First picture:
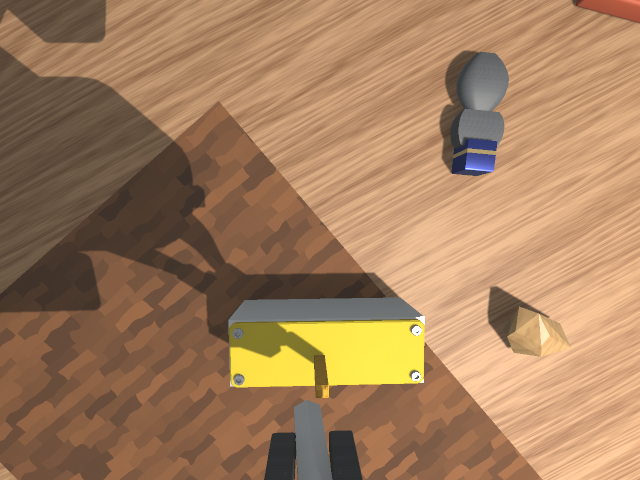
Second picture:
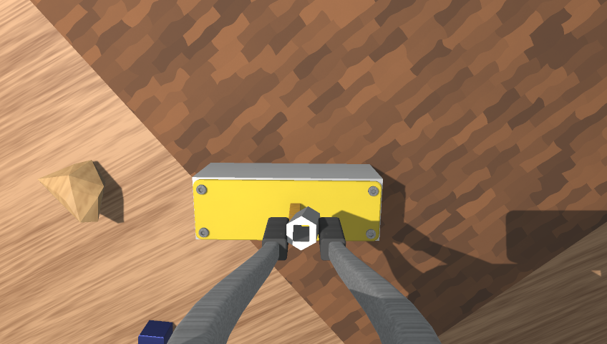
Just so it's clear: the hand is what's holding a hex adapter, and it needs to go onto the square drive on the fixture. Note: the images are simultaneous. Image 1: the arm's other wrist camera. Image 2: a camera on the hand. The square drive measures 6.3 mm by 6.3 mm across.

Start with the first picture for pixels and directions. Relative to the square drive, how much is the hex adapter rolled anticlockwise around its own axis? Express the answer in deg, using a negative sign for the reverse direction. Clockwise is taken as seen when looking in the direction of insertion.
1

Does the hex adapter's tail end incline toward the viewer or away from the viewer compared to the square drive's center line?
Away

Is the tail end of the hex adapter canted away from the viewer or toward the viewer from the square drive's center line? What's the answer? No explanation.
Away

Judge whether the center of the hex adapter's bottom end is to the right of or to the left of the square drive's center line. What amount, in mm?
7.4 mm left

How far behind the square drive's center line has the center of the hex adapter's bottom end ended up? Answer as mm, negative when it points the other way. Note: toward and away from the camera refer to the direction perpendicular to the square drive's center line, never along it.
6.1

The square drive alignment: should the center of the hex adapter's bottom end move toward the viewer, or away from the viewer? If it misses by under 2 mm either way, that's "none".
Toward

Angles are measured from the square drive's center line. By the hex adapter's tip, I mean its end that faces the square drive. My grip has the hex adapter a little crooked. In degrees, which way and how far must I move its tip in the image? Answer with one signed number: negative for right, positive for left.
-5°

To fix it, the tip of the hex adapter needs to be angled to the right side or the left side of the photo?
It needs to be angled to the right side.
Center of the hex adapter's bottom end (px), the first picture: [307, 411]
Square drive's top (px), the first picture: [322, 393]
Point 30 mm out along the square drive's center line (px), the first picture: [326, 439]
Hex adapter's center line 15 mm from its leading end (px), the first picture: [310, 441]
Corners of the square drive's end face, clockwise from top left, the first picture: [316, 387], [327, 387], [327, 398], [316, 398]
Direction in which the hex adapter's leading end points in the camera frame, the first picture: [-0.11, -0.26, 0.96]
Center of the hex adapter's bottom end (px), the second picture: [308, 219]
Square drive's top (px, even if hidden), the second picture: [293, 228]
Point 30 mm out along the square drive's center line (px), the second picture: [292, 254]
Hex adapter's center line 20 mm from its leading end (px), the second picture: [304, 226]
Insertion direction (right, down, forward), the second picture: [0.00, -0.22, 0.98]
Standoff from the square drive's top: 3.9 mm
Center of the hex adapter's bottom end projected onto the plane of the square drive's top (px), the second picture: [307, 217]
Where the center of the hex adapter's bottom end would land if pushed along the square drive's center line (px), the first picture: [307, 406]
